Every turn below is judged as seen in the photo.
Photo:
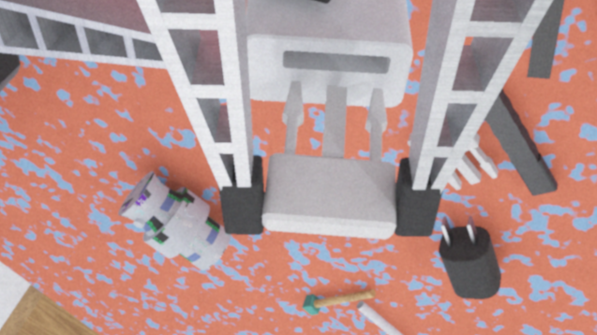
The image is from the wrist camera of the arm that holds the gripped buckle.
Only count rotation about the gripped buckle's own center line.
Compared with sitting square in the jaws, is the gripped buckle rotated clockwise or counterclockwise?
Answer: Clockwise
